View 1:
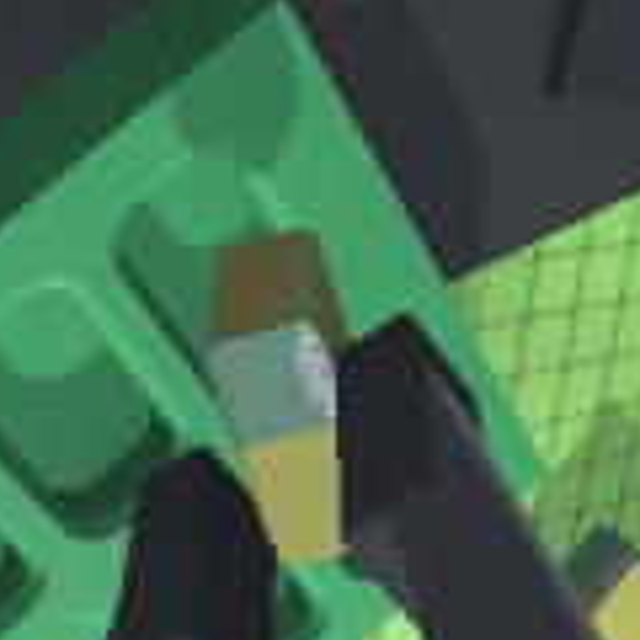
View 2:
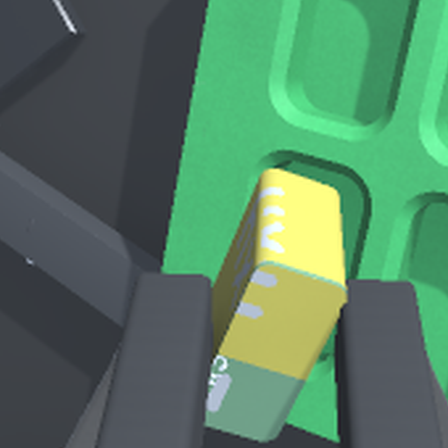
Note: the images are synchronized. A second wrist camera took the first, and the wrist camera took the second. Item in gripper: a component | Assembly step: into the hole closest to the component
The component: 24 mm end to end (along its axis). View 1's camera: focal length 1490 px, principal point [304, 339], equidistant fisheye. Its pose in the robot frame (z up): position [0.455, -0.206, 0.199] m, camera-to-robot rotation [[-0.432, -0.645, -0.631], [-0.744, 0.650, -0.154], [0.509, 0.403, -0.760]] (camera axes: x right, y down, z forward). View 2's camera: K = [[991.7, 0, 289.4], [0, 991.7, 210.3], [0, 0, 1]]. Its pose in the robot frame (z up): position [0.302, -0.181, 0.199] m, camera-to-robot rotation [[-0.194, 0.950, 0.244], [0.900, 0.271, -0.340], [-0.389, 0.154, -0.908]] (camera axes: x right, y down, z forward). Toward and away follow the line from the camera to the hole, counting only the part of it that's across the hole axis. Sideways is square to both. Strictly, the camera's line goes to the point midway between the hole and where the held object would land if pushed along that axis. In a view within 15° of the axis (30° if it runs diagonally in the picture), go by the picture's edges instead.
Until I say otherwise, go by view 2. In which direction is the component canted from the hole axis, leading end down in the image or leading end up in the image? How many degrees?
29 degrees up
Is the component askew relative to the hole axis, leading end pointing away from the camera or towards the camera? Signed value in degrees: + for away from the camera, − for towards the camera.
9
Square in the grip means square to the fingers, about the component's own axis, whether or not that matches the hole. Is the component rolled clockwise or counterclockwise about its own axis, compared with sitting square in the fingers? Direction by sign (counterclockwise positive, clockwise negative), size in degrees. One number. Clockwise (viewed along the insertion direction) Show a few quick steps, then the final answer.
Across its leading end, its midline runs from [232, 240] to [308, 265]
Square in the fingers, that would run from [229, 252] to [311, 254]
So it's rolled about 19° clockwise
Answer: -19
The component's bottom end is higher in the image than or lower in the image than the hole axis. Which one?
Higher
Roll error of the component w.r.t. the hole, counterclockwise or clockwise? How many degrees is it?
13 degrees clockwise
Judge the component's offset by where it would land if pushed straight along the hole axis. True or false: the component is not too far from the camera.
True
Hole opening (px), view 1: [233, 281]
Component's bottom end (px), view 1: [297, 342]
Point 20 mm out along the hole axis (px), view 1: [319, 348]
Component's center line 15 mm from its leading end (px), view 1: [297, 404]
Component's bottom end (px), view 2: [270, 253]
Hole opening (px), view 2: [294, 267]
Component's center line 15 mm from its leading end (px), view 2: [268, 313]
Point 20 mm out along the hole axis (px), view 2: [240, 295]
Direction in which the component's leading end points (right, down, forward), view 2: [0.01, -0.51, 0.86]
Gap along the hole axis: 11.2 mm
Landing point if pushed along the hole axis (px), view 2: [299, 239]
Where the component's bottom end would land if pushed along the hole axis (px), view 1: [251, 305]
